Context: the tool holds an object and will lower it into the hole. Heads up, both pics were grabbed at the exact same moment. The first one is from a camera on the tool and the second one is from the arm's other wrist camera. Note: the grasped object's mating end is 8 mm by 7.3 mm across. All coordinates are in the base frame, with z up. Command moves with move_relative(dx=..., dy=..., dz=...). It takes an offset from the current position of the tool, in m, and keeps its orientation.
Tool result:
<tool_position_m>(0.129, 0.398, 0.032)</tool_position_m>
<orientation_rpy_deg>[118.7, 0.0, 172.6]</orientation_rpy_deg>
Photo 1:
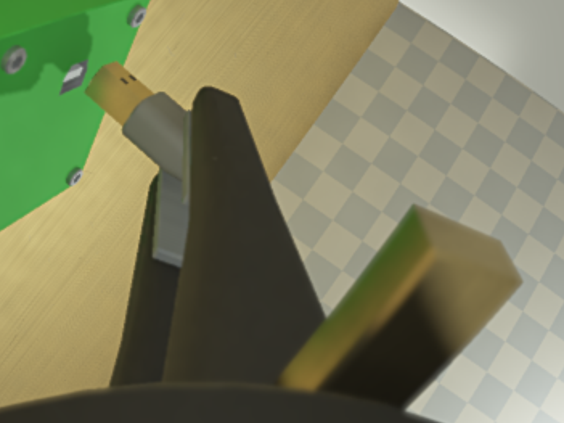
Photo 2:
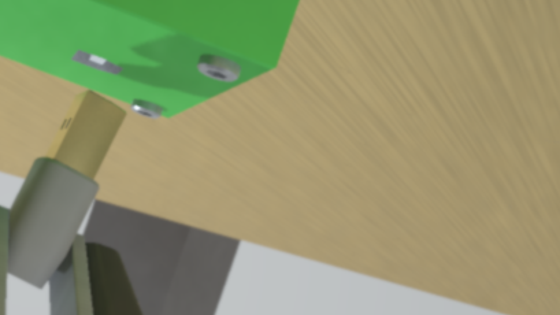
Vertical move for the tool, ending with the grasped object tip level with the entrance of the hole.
move_relative(dx=0.000, dy=0.000, dz=-0.005)
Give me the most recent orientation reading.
[118.7, 0.0, 172.6]
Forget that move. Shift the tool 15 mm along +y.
move_relative(dx=0.000, dy=0.015, dz=0.000)
